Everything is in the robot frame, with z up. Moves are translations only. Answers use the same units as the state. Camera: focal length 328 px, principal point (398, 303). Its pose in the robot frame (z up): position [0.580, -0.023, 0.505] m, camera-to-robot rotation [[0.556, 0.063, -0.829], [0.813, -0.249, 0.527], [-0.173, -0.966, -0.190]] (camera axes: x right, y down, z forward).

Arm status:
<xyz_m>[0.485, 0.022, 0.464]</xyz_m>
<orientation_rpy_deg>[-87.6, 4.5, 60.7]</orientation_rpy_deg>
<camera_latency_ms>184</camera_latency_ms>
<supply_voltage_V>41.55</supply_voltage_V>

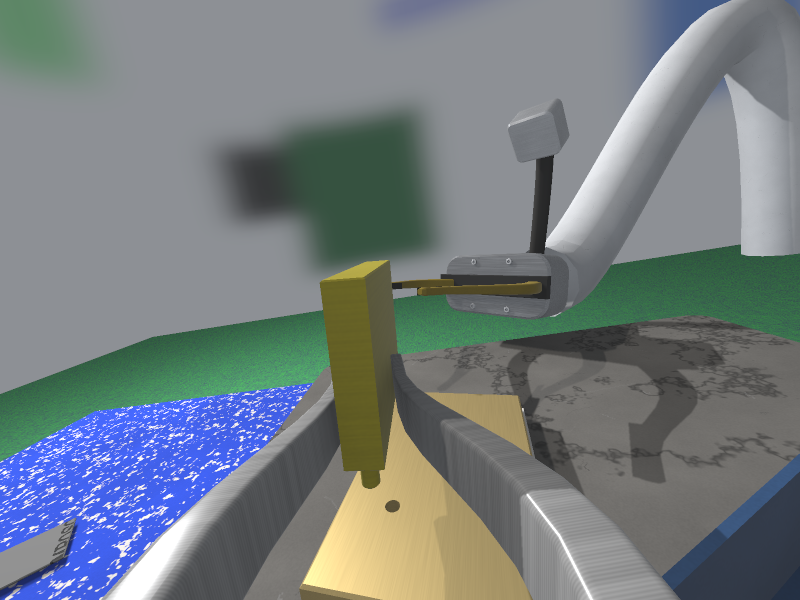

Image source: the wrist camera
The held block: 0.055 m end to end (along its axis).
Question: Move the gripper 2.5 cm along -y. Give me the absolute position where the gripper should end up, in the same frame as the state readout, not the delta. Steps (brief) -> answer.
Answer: Now at [0.485, 0.022, 0.464]
Move by [0.000, -0.025, 0.000]
x: 0.485 + 0.000 = 0.485
y: 0.022 - 0.025 = -0.003
z: 0.464 + 0.000 = 0.464
=> [0.485, -0.003, 0.464]
